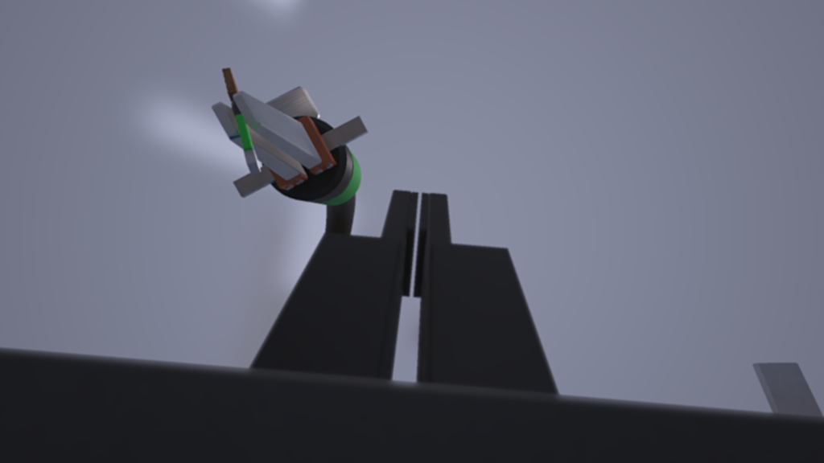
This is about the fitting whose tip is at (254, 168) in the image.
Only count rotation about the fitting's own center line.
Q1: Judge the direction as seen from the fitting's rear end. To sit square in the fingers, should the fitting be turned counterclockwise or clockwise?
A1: Clockwise

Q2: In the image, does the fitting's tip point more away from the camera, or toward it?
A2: Toward

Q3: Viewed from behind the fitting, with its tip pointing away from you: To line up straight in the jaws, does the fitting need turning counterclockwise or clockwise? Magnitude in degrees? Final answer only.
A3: Clockwise, 19°

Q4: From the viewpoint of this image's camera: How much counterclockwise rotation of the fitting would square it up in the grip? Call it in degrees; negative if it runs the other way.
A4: 19
